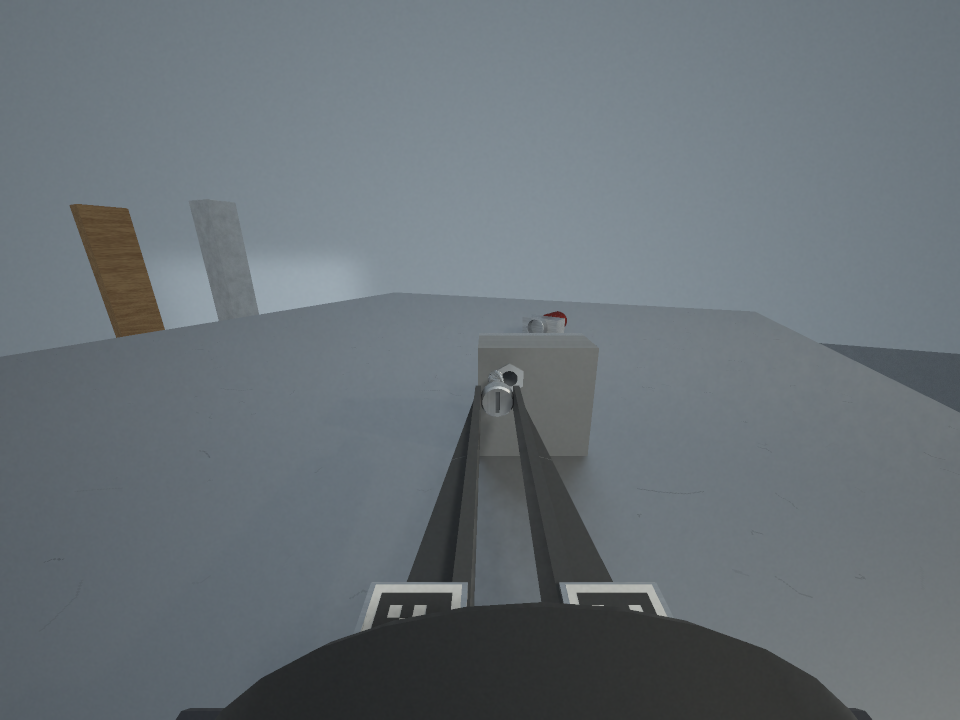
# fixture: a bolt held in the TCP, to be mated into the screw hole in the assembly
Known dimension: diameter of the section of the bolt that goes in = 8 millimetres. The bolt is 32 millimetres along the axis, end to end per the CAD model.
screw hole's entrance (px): (509, 378)
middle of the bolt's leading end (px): (495, 377)
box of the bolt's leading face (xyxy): [488, 370, 502, 383]
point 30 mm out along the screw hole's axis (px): (513, 401)
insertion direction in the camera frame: [0.00, -0.31, 0.95]
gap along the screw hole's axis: 8.5 mm
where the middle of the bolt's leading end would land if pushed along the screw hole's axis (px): (495, 371)
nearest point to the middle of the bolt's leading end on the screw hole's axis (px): (510, 384)

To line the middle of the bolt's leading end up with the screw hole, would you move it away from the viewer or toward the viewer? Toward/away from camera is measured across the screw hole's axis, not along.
away

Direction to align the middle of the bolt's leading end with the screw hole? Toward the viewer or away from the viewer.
away

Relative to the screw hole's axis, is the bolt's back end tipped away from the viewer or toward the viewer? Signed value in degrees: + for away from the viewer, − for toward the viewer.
0.7
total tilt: 0.7°
